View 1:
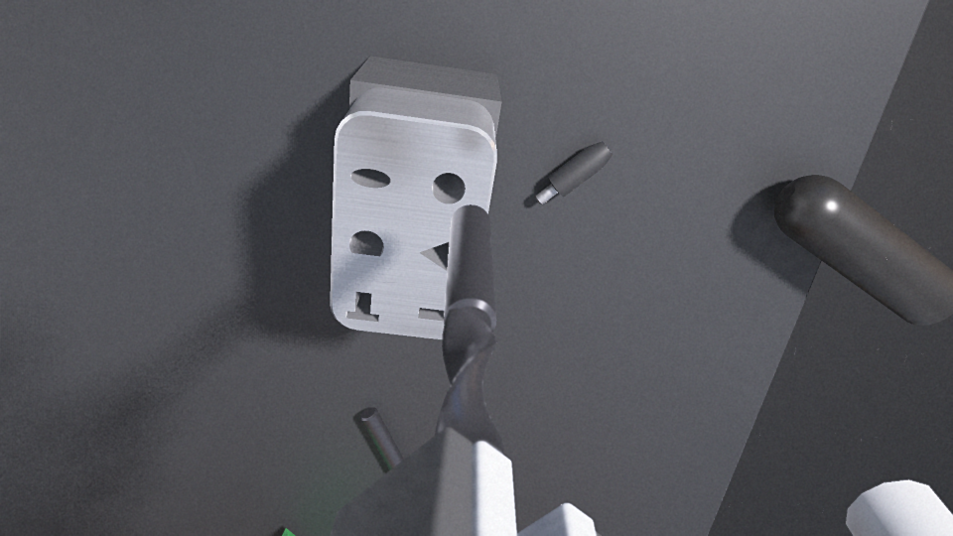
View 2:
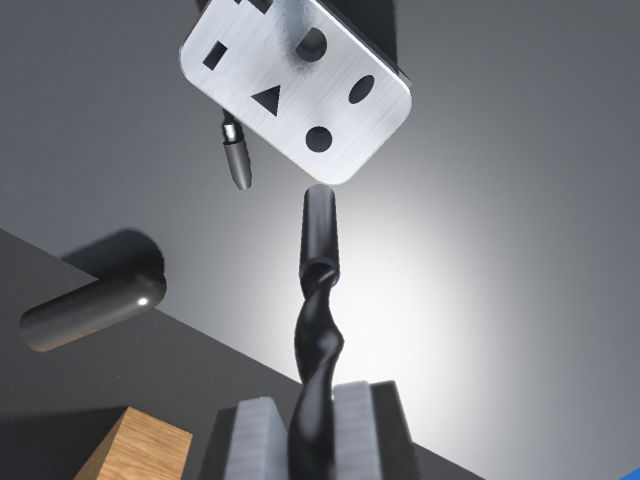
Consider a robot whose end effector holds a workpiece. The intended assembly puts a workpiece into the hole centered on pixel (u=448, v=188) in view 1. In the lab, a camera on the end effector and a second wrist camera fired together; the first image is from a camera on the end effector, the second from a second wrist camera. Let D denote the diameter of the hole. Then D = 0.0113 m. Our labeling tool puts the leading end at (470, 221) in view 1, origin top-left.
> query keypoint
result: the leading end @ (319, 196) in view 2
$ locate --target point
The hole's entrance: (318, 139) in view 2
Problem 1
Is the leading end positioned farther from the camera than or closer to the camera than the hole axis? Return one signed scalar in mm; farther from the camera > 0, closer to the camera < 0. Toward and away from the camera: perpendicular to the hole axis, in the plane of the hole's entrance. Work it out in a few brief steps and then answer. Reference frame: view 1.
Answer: View 1: leading end at (470, 221), hole at (448, 188)
View 2: leading end at (319, 196), hole at (318, 139)
Let g be the gap along the axis, d the offset away from view 1's camera, and s the offset to the right in view 1
s ≈ 7.2 mm
In view 1 it looks 8.4 mm out along the axis: 0.37 g + 0.93 d - 0.04 s = 8.4
In view 2 it looks 19.9 mm out along the axis: 0.3 g - 0.54 d + 0.78 s = 19.9
Solving: g = 37.5 mm, d = -5.6 mm
Answer: -5.6
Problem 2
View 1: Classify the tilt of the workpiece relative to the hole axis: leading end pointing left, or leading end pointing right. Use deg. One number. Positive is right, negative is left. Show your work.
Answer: Leading end at (470, 221)
50 mm back along its center line: (470, 322)
If it were straight, that would be at (470, 322)
The difference has a component of 0.0 px right
At about 4.84 px/mm, that's 0.0 / 4.84 = 0.0 mm
Its back end leans asin(0.0 / 50) = 0° that way
Answer: 0
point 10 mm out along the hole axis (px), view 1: (447, 200)
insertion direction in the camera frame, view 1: [0.00, -0.49, 0.87]
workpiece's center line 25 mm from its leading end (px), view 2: (319, 230)
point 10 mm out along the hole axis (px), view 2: (318, 147)
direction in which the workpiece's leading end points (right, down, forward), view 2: [0.00, -0.49, 0.87]
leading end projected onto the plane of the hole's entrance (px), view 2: (319, 160)
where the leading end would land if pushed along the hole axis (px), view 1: (471, 174)
